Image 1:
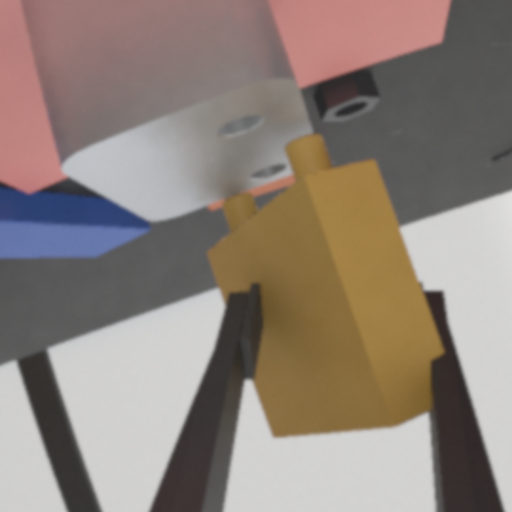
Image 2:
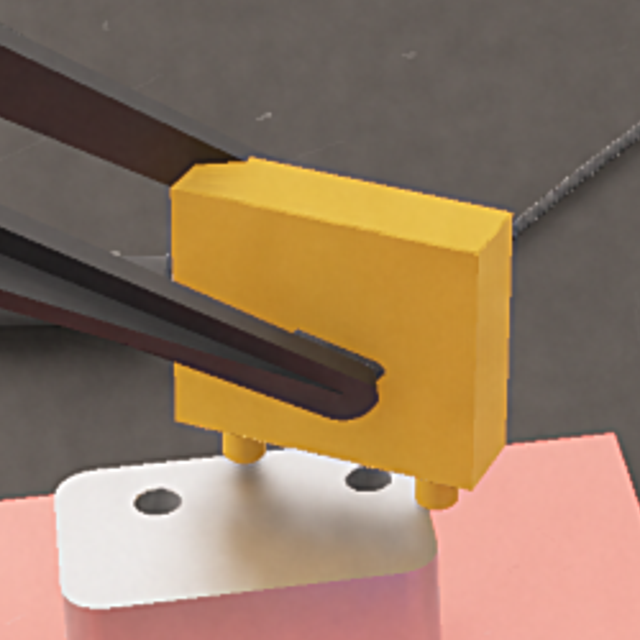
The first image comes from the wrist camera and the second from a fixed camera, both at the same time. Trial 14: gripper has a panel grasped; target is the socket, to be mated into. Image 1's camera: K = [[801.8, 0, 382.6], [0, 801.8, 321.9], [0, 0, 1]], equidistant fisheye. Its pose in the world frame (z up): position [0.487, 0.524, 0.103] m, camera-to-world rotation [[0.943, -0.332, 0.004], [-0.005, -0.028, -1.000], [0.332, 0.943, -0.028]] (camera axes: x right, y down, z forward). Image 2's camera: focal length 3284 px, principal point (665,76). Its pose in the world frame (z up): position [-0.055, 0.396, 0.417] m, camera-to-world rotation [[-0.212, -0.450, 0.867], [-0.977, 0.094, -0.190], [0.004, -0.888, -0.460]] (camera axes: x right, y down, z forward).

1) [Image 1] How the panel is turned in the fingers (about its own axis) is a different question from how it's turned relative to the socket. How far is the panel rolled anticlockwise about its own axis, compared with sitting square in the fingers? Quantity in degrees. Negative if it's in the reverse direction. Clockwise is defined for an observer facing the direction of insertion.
-32
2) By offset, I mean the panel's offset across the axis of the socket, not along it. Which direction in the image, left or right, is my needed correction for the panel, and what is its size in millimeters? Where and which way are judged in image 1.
Left, 1 mm
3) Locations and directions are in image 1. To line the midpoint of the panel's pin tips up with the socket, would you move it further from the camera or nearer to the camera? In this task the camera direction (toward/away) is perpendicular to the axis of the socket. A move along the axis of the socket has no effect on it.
nearer
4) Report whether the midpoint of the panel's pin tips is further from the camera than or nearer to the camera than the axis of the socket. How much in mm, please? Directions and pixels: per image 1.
15 mm further
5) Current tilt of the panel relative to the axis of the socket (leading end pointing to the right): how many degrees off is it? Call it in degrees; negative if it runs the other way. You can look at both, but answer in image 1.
-1
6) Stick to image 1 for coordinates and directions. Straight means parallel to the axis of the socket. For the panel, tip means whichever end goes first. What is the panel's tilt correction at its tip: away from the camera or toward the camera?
The tip needs 3° away from the camera.
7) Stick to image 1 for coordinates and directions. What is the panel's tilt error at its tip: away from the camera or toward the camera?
The tip is off by 3° toward the camera.
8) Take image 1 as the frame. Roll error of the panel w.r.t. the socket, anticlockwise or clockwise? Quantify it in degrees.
31° clockwise
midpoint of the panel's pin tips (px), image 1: (266,171)
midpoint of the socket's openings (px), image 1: (255,151)
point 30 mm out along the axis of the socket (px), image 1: (300,283)
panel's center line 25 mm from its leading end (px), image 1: (301,272)
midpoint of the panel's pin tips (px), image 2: (340,477)
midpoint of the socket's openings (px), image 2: (264,489)
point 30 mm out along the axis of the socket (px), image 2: (255,357)
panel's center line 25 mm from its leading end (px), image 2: (340,366)
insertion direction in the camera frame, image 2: [0.00, 0.89, 0.46]
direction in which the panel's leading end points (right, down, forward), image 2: [-0.05, 0.89, 0.45]
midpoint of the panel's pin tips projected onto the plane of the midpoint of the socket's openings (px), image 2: (340,481)
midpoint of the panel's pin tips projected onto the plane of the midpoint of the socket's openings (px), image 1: (264,167)
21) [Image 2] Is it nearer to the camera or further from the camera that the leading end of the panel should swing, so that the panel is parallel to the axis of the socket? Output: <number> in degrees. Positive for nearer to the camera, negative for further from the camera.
-1
